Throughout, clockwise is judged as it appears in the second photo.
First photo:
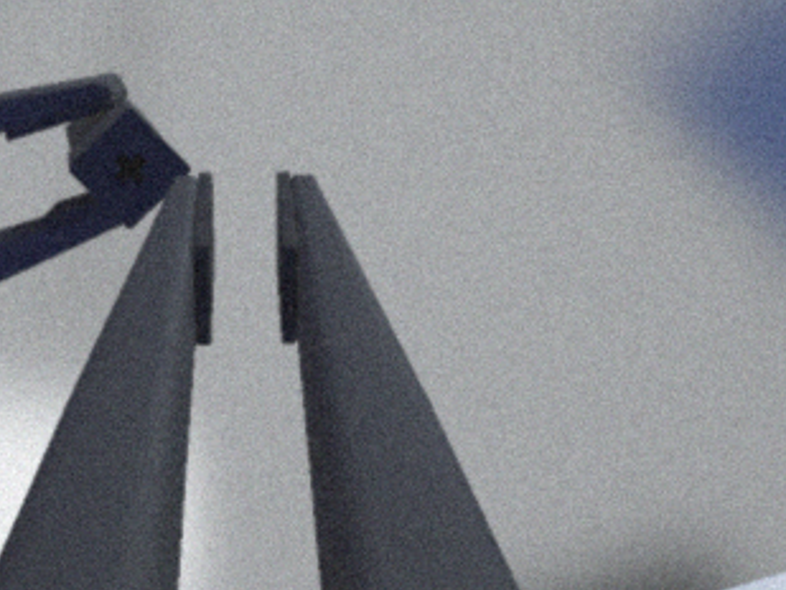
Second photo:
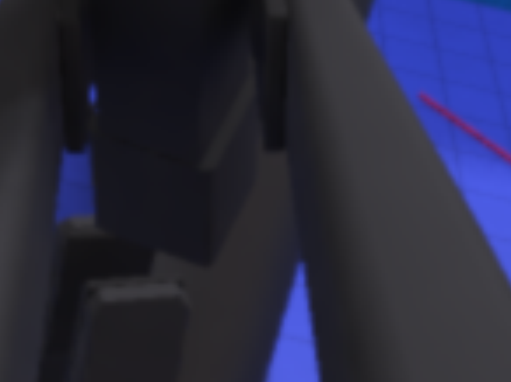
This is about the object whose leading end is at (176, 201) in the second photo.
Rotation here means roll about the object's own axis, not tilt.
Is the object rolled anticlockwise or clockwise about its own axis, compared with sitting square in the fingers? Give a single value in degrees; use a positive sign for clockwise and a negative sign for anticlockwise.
24
